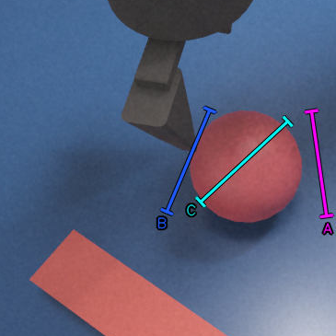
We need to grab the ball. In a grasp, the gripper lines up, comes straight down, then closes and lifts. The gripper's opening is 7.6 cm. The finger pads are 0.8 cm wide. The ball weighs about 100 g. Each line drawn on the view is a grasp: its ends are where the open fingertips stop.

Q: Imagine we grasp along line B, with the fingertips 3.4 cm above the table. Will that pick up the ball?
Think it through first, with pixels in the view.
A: Open fingertips: (166, 211) and (209, 109)
Way in: clear.
The fingers overlap it by 1.2 cm from their tips.
They only catch its edge, so the first finger pushes it aside.
Answer: No
